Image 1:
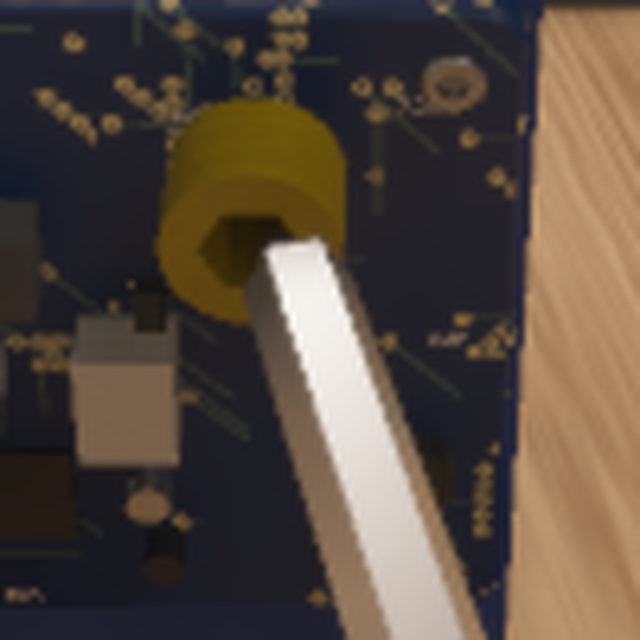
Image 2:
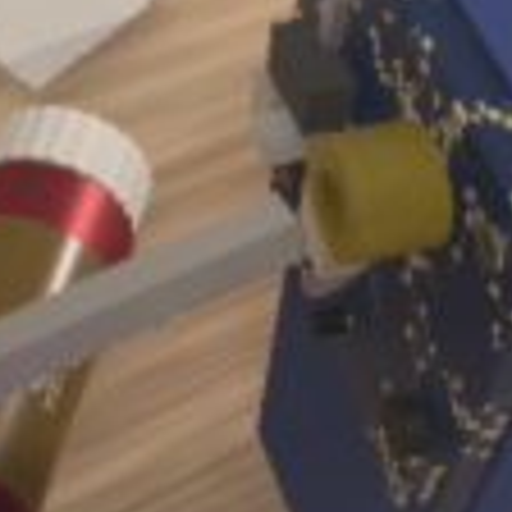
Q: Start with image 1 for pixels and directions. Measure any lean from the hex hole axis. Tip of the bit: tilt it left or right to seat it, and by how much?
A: Right by 12.6°
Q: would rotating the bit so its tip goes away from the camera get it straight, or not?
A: no
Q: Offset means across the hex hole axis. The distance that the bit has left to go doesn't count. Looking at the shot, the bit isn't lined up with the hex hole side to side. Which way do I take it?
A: Left
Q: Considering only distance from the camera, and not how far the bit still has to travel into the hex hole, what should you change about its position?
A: Move it farther from the camera
